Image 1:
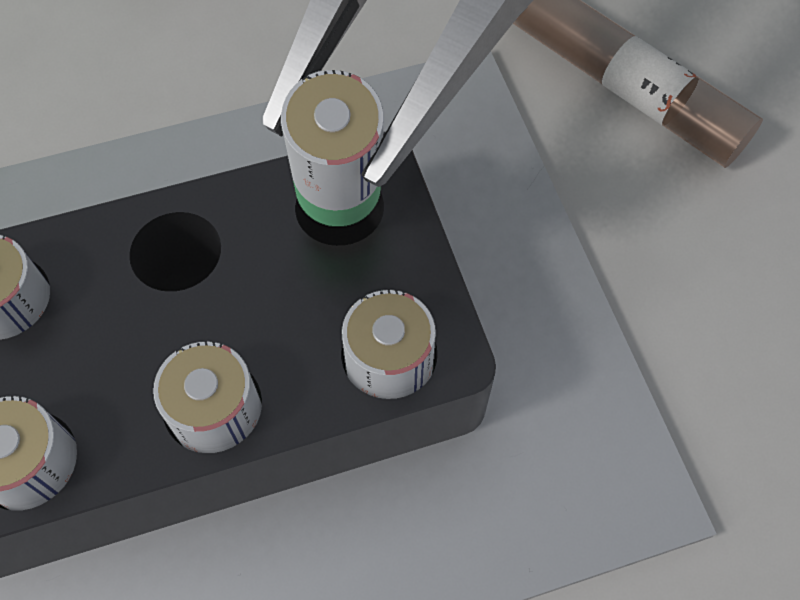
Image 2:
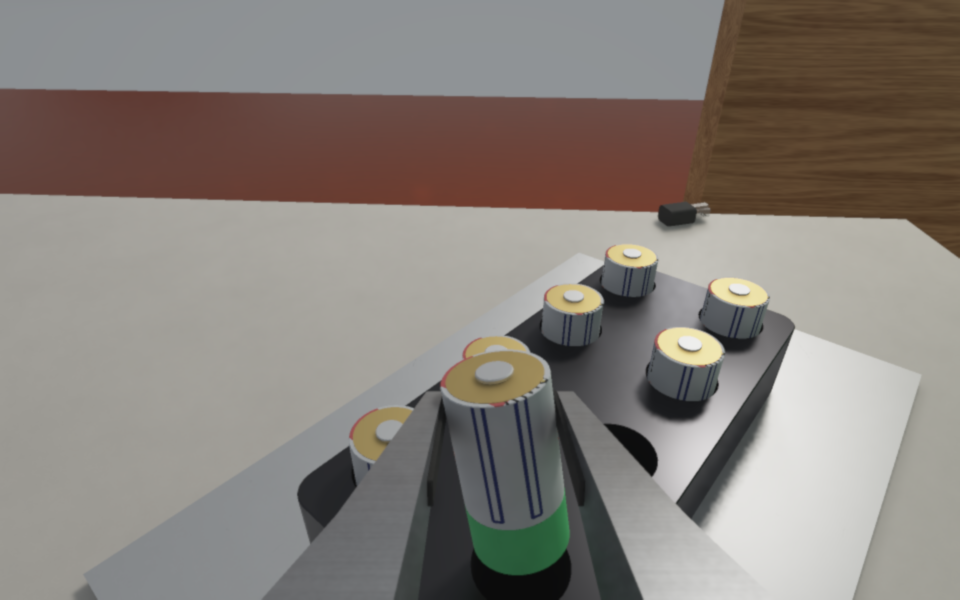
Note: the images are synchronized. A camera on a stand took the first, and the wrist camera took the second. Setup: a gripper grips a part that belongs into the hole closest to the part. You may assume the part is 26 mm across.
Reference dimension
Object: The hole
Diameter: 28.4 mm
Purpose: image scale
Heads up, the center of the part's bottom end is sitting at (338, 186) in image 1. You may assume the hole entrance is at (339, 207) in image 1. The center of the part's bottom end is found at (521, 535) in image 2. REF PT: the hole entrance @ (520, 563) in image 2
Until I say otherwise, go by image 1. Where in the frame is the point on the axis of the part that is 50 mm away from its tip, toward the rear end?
(332, 116)

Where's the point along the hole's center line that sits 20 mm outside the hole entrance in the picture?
(335, 171)

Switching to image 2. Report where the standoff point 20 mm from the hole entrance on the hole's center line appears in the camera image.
(523, 518)

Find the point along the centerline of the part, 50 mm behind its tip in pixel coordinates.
(494, 375)

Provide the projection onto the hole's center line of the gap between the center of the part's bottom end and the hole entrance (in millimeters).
12.5 mm

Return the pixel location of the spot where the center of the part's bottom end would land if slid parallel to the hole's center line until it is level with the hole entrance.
(519, 562)

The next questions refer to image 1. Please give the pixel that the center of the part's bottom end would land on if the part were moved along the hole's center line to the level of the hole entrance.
(340, 207)

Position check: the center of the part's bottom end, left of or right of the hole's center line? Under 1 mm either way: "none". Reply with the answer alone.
none

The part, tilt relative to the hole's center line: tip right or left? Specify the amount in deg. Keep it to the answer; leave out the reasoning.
0°

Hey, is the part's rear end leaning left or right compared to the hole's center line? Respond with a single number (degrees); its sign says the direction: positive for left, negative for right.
0

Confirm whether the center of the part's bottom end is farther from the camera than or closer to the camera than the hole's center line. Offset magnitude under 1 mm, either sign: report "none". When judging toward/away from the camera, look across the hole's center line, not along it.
none

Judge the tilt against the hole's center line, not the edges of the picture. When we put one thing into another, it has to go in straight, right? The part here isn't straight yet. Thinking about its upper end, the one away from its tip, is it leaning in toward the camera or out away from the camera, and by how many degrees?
In toward the camera, 13 degrees.
